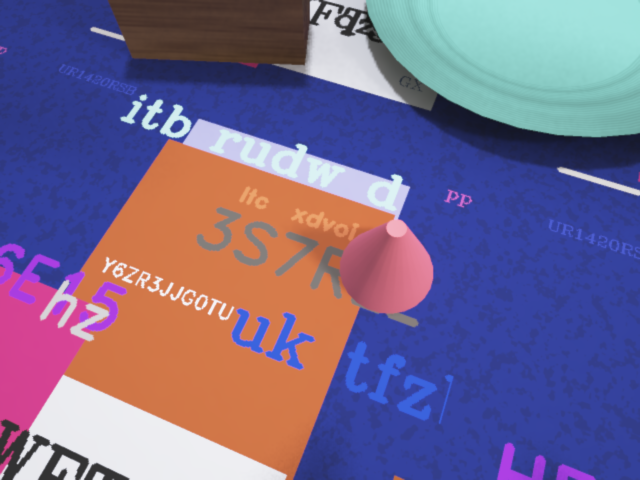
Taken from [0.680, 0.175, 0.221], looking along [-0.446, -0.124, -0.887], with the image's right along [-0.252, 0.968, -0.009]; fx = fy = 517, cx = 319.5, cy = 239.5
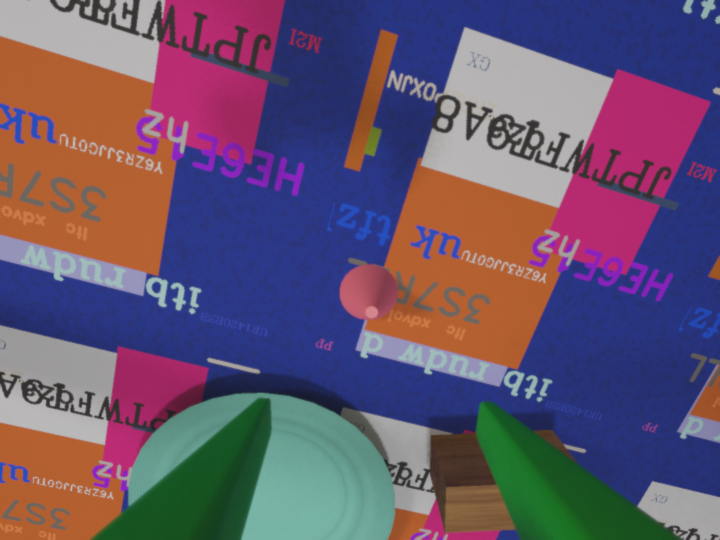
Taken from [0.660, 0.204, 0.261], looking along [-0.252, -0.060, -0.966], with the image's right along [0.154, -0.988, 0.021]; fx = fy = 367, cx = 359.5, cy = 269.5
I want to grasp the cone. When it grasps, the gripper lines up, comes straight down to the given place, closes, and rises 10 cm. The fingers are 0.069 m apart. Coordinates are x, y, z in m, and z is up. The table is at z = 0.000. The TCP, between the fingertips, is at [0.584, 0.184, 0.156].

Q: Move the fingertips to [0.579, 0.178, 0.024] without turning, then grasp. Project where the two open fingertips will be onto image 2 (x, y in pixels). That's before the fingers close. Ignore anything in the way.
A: [321, 297] and [422, 299]

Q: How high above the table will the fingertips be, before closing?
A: 0.024 m

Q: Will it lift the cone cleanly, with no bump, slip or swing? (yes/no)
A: yes

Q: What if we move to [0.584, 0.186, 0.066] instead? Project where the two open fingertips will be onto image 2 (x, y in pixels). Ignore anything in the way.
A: [302, 313] and [423, 316]

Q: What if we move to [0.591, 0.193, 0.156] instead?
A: [245, 391] and [456, 394]
